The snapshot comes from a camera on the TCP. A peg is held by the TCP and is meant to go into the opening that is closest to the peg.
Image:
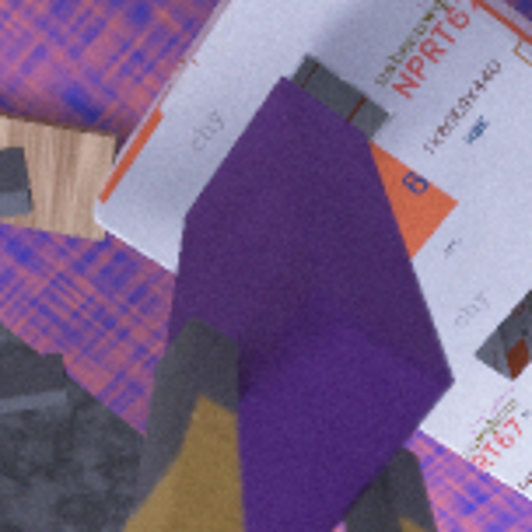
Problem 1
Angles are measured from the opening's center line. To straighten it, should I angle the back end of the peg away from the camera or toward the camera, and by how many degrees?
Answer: Away from the camera, 5.3 degrees

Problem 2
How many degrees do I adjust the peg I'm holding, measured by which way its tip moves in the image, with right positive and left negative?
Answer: 3.3°

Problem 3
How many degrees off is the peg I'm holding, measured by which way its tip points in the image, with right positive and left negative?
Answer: -3.3°

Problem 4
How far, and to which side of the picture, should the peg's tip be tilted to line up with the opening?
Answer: 3.3° to the right

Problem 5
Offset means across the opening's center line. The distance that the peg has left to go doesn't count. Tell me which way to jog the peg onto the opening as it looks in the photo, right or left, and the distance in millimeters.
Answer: Right, 5.2 millimeters

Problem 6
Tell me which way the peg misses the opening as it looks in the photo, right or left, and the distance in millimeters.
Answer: Left, 5.2 millimeters

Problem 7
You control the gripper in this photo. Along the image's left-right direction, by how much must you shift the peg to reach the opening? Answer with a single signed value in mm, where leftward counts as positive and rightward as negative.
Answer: -5.2 mm

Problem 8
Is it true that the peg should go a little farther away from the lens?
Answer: No
